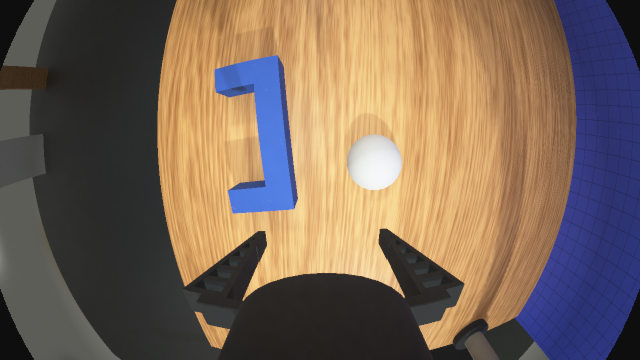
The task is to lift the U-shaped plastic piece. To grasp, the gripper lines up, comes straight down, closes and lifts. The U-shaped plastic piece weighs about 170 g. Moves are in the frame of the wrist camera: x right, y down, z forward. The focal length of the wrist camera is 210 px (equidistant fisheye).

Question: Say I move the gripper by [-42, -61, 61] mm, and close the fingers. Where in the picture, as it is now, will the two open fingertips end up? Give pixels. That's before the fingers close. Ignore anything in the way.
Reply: [240, 158] and [317, 155]

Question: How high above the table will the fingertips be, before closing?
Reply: 24 mm

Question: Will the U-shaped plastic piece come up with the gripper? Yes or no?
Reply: Yes

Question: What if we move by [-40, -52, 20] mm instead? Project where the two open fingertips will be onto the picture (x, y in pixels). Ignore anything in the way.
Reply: [223, 163] and [319, 160]

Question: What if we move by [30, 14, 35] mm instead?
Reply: [312, 244] and [400, 239]

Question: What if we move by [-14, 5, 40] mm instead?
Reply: [262, 231] and [350, 230]

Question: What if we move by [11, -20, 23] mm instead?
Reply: [287, 204] and [385, 202]
